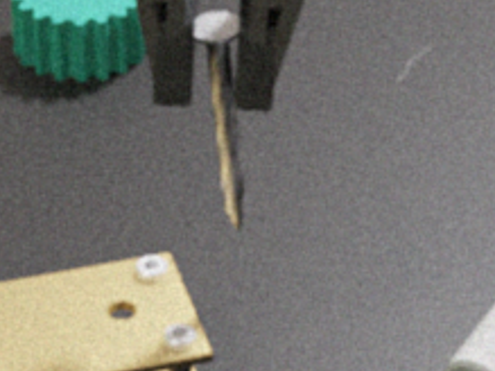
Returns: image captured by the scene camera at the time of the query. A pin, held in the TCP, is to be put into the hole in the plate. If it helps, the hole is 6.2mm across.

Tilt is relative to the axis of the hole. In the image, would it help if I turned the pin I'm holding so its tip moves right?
No
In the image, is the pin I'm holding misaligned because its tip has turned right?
Yes
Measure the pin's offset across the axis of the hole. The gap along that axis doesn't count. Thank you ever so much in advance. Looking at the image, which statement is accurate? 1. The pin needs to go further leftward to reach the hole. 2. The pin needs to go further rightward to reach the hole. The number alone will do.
1
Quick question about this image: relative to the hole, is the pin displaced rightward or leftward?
It's displaced rightward.
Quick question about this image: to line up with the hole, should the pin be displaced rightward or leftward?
It should be displaced leftward.
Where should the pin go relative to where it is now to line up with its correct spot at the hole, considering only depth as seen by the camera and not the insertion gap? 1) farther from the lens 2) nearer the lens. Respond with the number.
2
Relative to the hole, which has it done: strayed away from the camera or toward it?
away
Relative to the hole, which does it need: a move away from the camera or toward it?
toward
